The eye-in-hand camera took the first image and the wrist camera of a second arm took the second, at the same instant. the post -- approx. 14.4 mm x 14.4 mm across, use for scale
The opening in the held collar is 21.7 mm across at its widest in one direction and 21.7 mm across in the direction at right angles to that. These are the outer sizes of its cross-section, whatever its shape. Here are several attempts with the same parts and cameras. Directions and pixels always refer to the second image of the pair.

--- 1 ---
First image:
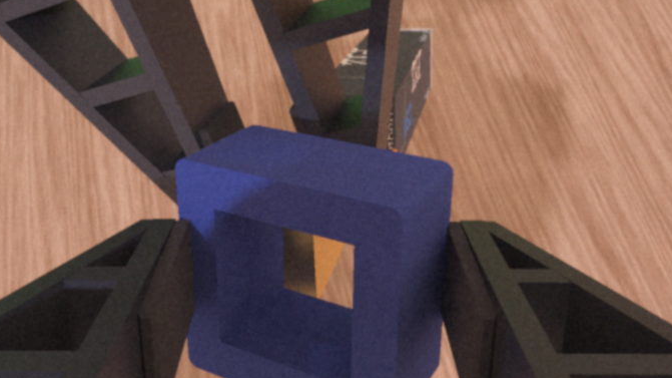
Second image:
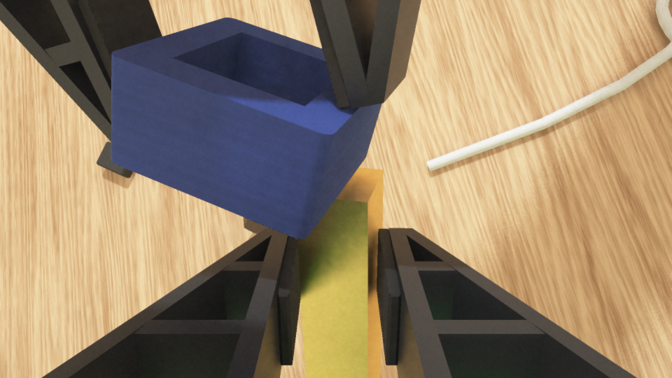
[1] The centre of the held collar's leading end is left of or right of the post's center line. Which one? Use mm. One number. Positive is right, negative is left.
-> -15.8

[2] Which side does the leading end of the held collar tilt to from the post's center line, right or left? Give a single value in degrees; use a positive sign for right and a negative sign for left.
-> -14

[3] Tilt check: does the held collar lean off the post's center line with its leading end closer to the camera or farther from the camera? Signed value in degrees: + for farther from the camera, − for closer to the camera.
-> 6

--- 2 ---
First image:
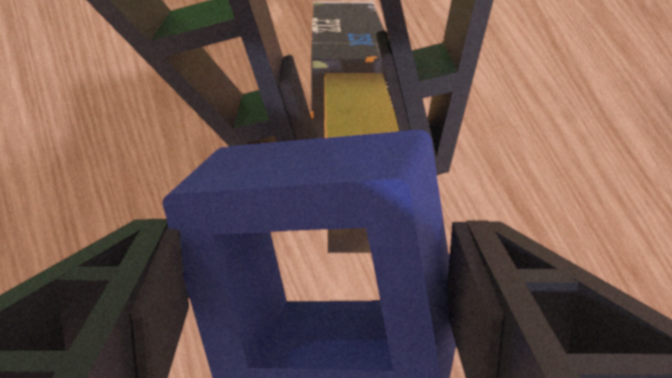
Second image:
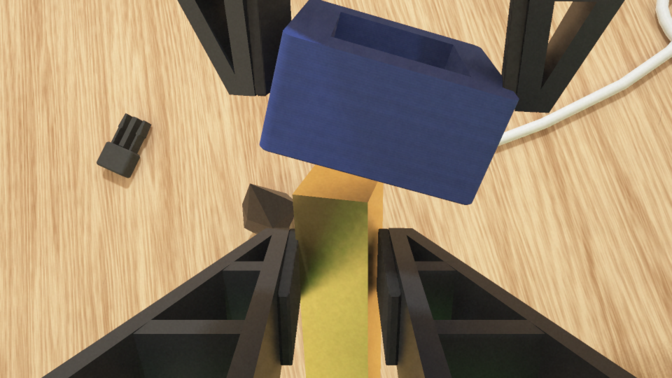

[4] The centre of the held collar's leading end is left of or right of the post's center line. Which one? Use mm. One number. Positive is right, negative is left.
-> 5.6

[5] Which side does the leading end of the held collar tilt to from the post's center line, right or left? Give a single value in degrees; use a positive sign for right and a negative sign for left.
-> -16

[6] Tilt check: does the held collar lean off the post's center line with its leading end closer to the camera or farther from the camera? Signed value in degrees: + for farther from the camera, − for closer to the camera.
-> 2

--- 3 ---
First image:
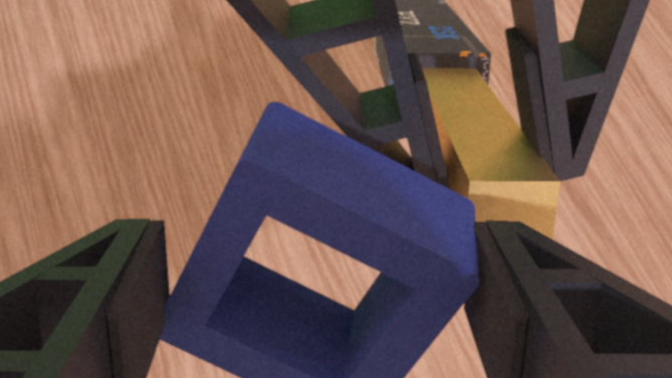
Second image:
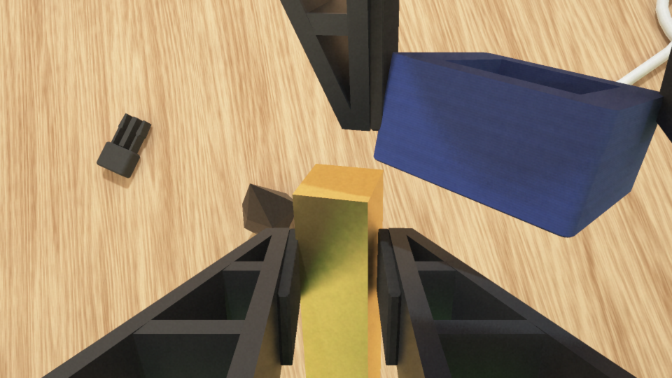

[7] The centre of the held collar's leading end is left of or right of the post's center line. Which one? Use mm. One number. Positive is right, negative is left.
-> 30.0

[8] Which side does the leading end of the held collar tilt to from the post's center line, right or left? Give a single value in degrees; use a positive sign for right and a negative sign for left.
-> -9

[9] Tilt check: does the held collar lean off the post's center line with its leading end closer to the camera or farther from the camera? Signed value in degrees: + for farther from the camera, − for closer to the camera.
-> -6

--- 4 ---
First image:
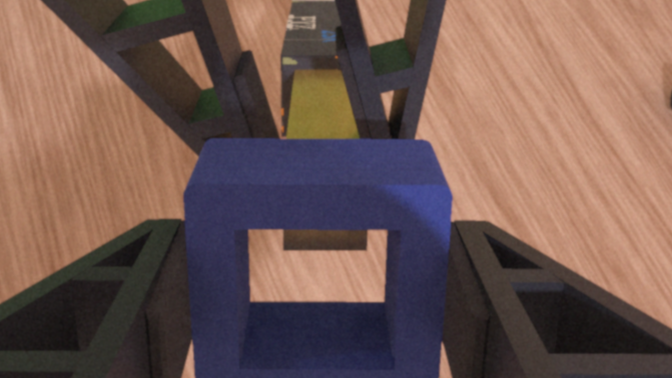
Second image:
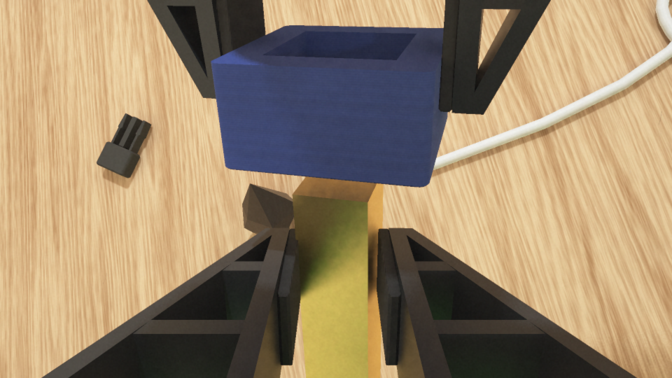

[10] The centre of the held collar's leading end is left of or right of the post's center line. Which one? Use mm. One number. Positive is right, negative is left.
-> 1.6

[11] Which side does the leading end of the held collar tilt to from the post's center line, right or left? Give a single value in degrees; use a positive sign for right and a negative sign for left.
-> 0

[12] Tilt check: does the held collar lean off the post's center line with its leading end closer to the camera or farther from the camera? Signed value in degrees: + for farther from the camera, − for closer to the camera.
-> 0

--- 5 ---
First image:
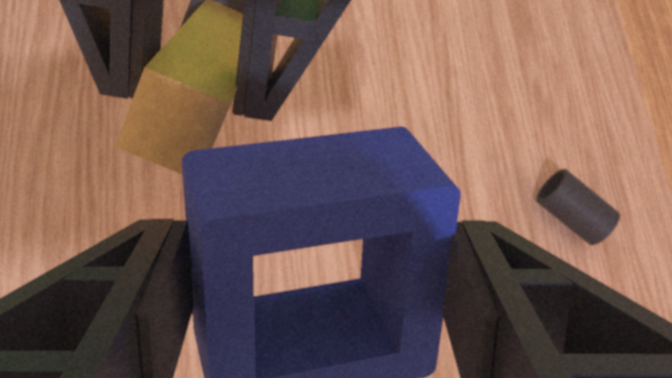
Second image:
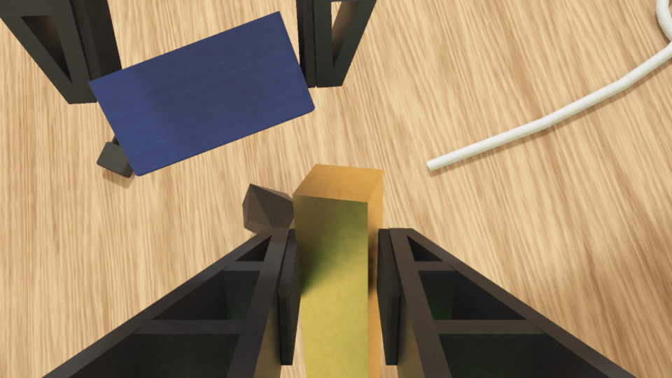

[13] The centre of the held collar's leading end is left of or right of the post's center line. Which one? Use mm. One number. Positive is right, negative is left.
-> -20.5

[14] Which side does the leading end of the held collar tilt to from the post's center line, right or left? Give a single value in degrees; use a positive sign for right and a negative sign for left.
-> 17

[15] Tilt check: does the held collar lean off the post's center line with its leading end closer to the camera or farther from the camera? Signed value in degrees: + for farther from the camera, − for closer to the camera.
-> -9
